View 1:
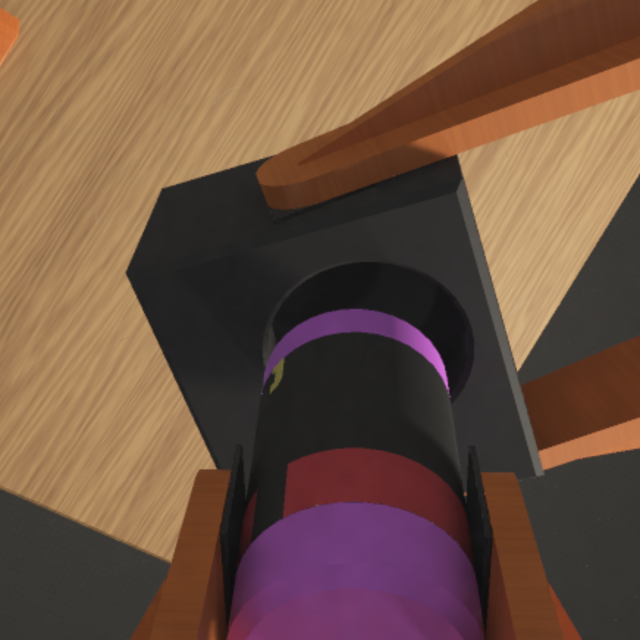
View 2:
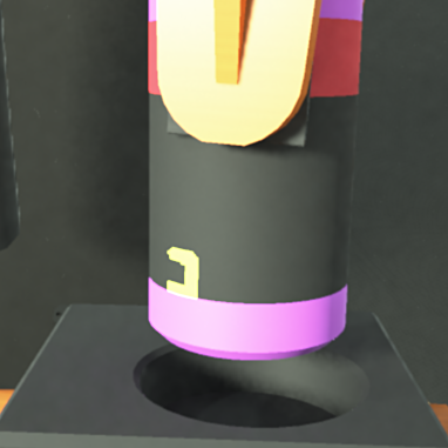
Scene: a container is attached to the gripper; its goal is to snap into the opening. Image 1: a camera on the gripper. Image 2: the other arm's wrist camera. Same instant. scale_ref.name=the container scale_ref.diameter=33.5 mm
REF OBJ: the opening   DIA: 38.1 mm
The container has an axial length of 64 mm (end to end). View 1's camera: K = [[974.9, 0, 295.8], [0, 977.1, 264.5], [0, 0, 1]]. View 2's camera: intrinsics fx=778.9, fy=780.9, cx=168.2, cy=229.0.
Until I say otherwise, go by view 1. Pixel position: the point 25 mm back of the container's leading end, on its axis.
(354, 470)

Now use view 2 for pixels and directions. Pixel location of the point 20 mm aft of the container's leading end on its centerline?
(248, 215)

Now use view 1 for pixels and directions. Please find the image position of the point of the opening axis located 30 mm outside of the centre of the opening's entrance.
(370, 454)

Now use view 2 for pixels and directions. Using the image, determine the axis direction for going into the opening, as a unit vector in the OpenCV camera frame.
[0.00, 0.98, 0.21]

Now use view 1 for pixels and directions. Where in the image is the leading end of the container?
(354, 381)

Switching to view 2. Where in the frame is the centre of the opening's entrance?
(249, 374)

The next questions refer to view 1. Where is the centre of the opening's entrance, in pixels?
(367, 353)

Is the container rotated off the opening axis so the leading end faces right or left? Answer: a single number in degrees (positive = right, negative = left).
0

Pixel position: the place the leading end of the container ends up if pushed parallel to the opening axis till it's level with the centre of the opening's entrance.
(354, 360)

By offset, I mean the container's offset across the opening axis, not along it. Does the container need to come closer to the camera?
Yes.

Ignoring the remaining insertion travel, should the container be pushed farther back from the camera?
No.

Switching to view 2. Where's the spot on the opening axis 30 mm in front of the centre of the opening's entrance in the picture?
(254, 202)

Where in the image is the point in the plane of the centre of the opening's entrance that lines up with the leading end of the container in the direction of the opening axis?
(244, 367)

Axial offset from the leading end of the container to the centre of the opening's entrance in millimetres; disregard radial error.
7.3 mm

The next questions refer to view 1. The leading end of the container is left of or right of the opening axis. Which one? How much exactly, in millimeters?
2.5 mm left

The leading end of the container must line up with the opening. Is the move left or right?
Right

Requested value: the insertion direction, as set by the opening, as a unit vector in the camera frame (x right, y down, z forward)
[0.05, -0.47, 0.88]

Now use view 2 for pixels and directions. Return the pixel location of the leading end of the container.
(245, 328)
